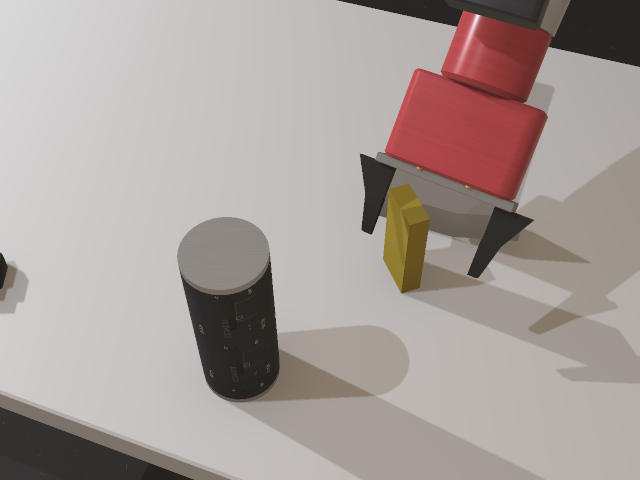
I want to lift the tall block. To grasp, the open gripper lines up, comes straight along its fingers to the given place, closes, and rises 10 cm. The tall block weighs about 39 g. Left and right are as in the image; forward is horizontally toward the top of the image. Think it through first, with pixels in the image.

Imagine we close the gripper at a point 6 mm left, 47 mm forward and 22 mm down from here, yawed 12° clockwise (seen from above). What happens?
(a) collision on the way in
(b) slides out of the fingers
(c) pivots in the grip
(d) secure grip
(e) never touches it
Open fingertips: (364, 197) and (442, 245)
Their height above the table: 53 mm
Way in: clear.
The fingers overlap it by 17 mm from their tips.
They meet a corner or a slope.
That's too steep for friction to hold.
Answer: b
